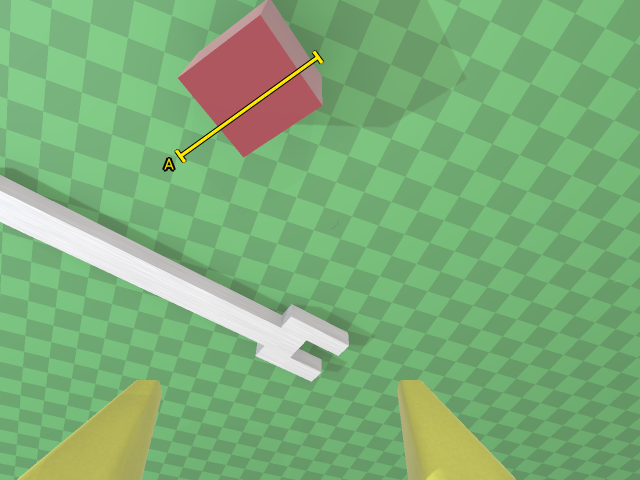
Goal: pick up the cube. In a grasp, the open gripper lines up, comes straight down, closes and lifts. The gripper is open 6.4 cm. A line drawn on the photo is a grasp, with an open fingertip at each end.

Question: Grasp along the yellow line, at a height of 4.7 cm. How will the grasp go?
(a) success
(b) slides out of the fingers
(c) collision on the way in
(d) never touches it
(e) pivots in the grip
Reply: d
